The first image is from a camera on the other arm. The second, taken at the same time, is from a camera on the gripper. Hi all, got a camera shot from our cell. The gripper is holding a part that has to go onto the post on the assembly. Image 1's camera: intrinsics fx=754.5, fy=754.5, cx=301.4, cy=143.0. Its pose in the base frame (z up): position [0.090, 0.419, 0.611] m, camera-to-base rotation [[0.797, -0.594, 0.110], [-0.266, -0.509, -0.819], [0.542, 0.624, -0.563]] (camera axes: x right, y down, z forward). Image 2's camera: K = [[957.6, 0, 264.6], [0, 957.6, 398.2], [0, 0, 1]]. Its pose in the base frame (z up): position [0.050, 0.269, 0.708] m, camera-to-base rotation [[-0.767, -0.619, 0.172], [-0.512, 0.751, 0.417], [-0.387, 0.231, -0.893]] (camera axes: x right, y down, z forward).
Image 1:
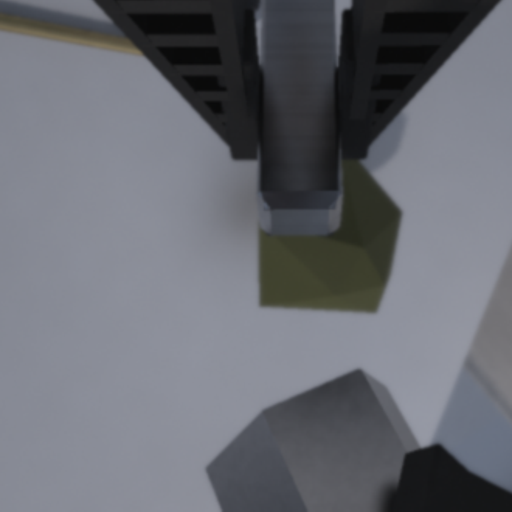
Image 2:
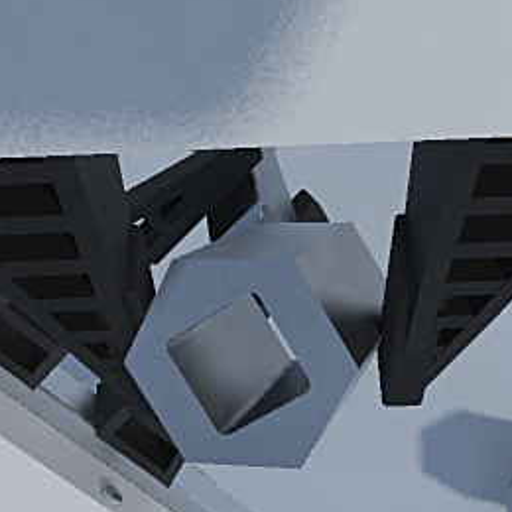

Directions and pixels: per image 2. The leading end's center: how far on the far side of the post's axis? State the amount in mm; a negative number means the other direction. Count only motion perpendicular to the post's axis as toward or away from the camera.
-2.5
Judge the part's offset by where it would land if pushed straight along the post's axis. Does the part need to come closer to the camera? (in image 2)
No.
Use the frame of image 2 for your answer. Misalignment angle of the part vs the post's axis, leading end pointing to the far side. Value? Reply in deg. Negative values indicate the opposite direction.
20.8
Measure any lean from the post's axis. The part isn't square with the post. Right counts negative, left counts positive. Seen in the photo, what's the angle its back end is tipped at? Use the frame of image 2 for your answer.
16.6°
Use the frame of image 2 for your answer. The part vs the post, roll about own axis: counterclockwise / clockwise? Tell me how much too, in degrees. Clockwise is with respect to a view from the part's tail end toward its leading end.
9.7° clockwise
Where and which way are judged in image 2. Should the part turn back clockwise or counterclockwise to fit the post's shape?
counterclockwise
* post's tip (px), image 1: (299,222)
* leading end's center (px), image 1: (299,423)
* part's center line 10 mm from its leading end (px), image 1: (333,493)
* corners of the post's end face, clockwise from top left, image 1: (263,207), (335,206), (333,237), (266,237)
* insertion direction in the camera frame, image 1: [-0.01, -0.85, 0.53]
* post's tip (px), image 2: (260,252)
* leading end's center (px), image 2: (307,305)
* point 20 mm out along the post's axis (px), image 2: (273,304)
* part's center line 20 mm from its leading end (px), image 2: (272,335)
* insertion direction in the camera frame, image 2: [-0.10, -0.54, 0.84]
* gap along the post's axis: 28.0 mm
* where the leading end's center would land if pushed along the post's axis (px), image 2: (284,231)
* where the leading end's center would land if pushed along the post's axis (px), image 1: (298,238)
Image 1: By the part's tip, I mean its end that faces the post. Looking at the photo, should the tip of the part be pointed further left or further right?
It should be pointed further right.
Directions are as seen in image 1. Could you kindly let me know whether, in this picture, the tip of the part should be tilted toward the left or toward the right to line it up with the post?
The tip should be tilted toward the right.
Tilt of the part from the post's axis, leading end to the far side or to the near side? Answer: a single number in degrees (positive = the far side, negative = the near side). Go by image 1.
5.5
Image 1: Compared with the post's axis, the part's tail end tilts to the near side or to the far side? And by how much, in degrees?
5.5° to the near side
